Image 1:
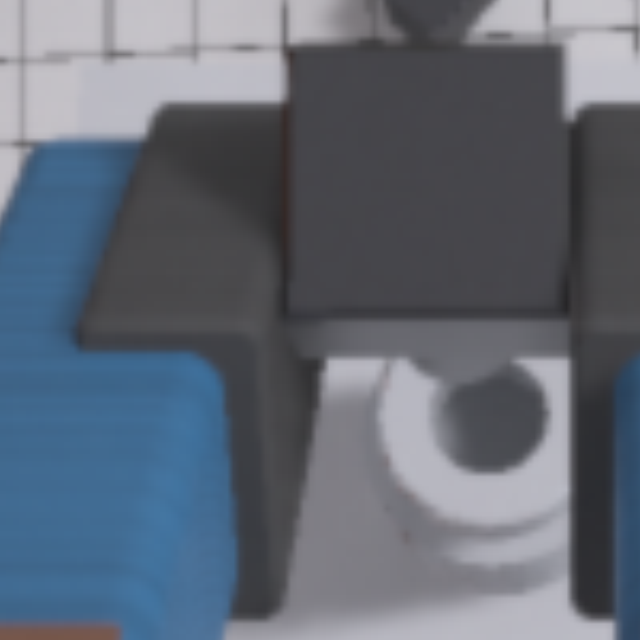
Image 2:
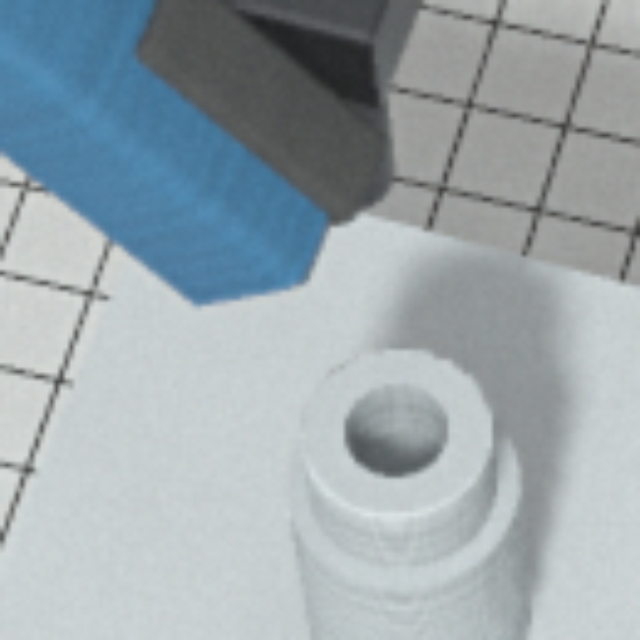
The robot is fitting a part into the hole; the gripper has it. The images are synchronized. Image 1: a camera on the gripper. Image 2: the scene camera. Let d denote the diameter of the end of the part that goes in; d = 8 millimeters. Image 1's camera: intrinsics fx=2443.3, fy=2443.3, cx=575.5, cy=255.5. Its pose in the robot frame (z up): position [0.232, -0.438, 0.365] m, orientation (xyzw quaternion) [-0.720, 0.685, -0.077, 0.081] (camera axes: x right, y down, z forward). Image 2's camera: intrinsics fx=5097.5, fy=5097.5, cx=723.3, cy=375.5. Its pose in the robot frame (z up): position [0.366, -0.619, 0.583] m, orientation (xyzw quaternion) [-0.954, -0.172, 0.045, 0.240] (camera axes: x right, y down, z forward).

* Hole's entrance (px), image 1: (488, 414)
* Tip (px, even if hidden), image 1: (459, 322)
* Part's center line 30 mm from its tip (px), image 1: (430, 201)
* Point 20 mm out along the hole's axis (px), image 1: (478, 369)
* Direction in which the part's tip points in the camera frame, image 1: [0.00, 0.22, 0.97]
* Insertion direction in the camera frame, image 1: [0.00, 0.22, 0.97]
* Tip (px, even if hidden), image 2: (348, 176)
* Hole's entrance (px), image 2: (396, 430)
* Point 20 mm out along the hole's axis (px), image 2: (382, 323)
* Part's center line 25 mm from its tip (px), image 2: (326, 14)
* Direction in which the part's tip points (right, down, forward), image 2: [0.00, 0.47, 0.88]
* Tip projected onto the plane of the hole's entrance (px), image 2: (381, 424)
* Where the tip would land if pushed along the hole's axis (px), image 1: (485, 432)
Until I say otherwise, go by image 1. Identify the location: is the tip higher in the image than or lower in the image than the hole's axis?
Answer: Lower
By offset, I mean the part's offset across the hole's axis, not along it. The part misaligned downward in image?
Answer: Yes
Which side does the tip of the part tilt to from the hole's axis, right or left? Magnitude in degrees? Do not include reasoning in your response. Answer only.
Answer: 0.0°
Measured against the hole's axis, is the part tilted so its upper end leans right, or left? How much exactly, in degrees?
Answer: 0.0°
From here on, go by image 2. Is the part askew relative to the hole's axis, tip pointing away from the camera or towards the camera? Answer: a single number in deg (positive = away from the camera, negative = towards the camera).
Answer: 0.0
